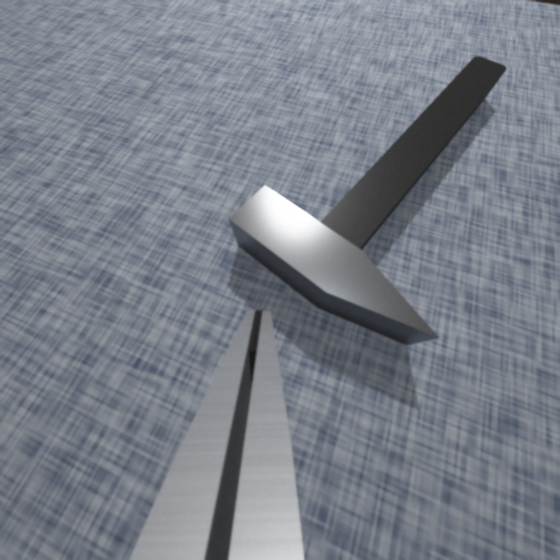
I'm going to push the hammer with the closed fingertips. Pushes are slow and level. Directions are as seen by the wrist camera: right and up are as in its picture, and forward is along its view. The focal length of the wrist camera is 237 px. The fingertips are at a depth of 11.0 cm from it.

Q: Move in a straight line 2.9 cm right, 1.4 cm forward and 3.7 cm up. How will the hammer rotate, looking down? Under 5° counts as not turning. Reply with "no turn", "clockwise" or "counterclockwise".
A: no turn

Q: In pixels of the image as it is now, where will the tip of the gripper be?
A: (317, 251)

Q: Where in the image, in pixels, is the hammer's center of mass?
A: (325, 245)

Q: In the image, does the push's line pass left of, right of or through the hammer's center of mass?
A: Through it

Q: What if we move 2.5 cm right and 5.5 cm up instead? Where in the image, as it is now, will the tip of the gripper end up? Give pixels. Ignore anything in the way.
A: (314, 207)

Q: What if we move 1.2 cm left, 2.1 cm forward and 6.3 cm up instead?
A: (241, 204)

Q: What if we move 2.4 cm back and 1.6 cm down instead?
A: (254, 381)

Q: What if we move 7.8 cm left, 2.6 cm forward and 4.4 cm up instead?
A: (128, 240)
